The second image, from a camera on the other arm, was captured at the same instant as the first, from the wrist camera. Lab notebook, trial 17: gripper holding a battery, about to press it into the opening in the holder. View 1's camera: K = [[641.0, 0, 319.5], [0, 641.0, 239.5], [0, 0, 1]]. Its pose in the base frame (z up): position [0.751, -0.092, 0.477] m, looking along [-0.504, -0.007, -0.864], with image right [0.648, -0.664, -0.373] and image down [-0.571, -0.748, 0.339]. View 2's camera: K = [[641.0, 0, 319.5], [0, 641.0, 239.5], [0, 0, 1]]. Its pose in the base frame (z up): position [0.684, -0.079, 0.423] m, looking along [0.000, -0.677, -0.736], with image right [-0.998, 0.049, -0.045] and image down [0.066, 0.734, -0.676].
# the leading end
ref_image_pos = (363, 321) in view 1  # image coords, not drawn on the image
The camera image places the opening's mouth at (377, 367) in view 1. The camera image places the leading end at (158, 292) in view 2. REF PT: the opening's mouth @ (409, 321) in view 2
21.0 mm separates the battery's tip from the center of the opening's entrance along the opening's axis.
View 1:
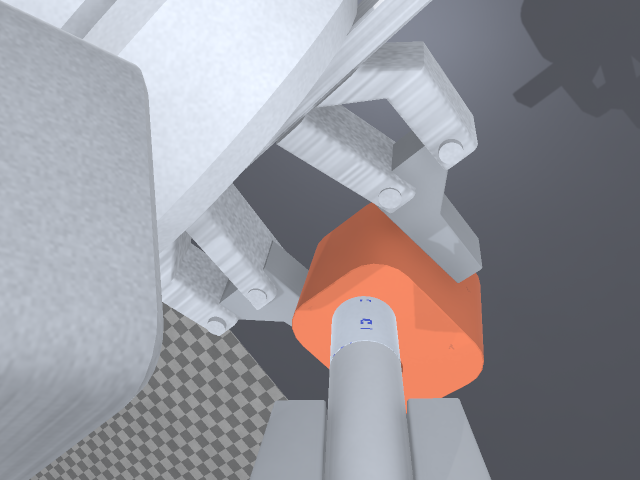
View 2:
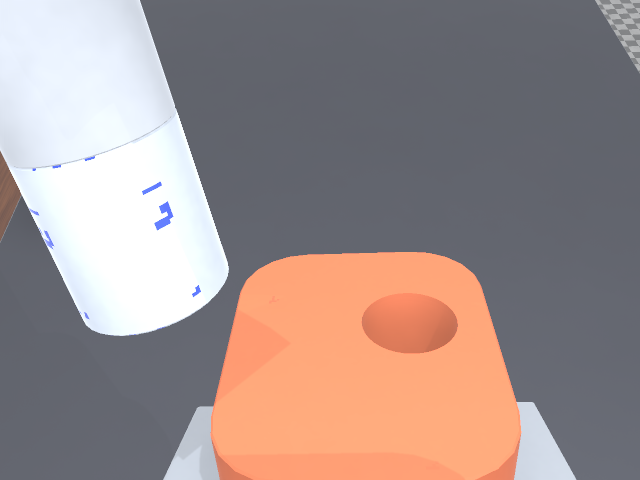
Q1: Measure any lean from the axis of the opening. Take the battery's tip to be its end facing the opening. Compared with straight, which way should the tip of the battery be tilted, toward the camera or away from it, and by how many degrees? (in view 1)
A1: Toward the camera, 6°

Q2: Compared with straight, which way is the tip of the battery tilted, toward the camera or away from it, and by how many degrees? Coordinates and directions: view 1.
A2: Away from the camera, 6°

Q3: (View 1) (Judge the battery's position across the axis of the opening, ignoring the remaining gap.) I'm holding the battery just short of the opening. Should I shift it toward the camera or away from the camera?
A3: I should shift it away from the camera.

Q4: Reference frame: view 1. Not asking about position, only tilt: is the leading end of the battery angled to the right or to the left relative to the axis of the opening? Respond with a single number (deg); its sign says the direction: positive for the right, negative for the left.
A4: -7

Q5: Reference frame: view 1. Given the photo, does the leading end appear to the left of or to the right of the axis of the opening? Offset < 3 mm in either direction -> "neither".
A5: left

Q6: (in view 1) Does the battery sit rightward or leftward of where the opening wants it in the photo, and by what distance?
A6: Leftward, 3.9 mm
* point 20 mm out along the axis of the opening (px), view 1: (366, 440)
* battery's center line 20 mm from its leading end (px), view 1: (366, 406)
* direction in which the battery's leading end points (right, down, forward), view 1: [0.04, -0.46, 0.89]
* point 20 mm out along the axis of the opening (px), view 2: (412, 162)
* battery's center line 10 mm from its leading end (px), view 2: (105, 163)
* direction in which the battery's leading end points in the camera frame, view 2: [0.21, 0.85, 0.48]
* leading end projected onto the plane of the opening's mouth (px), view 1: (377, 251)

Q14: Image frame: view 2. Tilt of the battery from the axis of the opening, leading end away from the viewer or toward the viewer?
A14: toward

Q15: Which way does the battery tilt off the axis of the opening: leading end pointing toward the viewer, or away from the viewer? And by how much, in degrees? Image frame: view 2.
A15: 3 degrees toward
